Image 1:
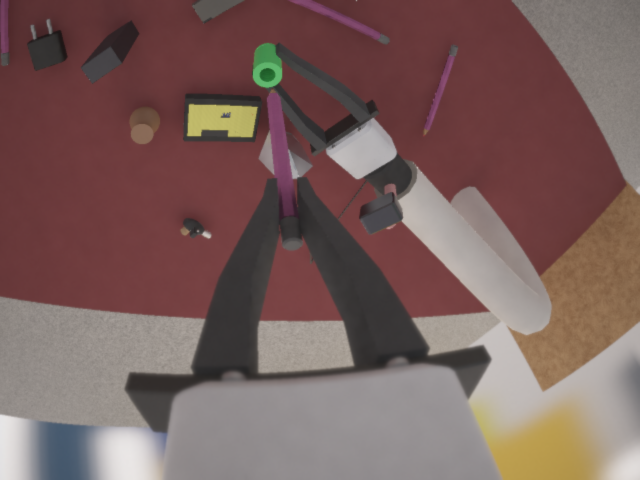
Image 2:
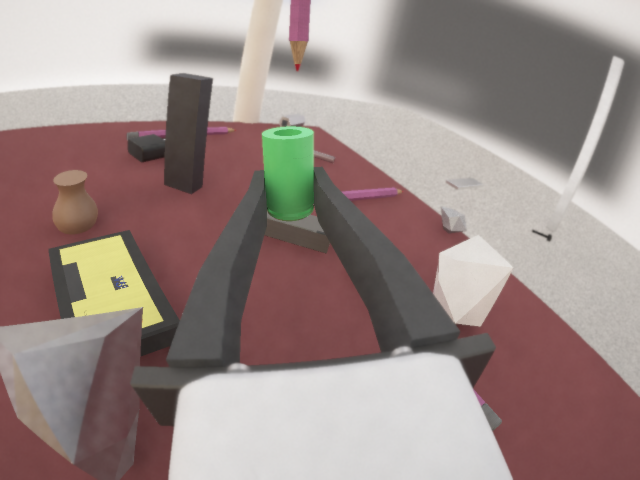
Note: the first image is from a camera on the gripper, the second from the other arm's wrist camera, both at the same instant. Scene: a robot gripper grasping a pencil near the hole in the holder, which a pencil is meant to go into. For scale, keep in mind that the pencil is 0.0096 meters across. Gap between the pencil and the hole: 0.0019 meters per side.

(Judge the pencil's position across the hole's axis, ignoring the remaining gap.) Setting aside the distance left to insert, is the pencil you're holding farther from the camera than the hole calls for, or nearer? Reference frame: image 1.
Nearer
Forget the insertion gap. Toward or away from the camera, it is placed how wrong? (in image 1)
Too much toward the camera
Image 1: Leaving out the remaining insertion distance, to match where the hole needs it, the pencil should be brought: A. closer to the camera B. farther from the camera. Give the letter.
B
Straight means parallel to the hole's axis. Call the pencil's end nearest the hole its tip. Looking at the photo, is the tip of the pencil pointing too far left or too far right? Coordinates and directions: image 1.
It's pointing too far left.
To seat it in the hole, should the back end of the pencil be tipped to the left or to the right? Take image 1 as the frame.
left
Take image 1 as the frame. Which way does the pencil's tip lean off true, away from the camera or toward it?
Away
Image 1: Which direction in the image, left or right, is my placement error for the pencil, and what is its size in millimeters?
Right, 3.8 mm
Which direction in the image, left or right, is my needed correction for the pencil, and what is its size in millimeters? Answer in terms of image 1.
Left, 3.8 mm
